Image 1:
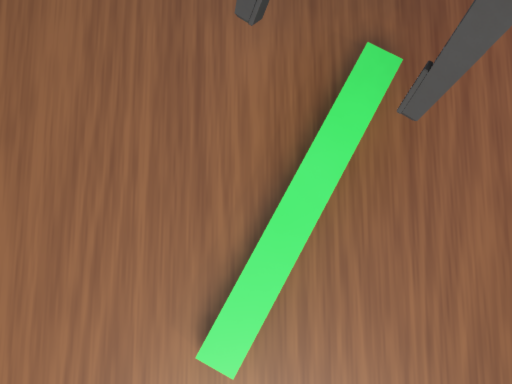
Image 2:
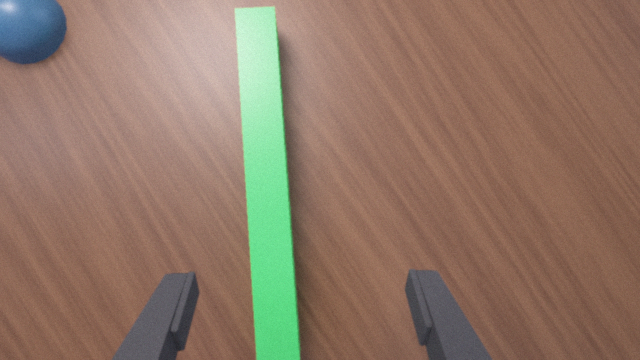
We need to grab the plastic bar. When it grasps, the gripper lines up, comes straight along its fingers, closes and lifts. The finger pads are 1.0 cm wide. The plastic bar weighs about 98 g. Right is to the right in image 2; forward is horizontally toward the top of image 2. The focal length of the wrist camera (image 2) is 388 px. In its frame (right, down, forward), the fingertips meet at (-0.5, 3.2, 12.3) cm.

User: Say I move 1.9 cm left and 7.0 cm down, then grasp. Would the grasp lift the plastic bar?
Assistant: No
